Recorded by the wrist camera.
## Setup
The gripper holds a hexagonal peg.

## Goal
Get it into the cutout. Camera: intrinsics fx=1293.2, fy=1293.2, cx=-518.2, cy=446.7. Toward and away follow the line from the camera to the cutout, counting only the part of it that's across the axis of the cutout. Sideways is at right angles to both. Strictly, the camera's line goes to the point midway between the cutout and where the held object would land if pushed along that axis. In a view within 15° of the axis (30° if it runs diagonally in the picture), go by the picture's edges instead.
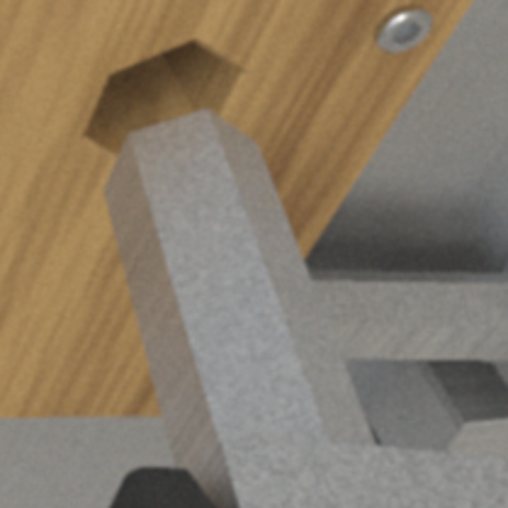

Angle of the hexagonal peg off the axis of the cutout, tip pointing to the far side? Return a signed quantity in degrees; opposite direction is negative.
6.0

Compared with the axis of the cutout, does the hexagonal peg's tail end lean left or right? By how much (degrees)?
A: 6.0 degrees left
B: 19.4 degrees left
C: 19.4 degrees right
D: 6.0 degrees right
A

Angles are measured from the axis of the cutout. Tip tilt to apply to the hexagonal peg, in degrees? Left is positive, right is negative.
+6.0°

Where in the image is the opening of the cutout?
(162, 108)

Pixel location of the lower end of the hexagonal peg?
(176, 161)

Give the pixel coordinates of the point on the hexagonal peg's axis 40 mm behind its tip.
(279, 480)

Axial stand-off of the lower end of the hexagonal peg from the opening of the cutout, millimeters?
7.9 mm

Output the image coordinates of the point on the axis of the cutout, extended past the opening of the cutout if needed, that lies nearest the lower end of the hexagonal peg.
(190, 157)

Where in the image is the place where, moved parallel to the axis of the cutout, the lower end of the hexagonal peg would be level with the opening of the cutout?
(149, 111)

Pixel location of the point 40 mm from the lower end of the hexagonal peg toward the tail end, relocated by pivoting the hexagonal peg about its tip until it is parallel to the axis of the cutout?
(354, 487)
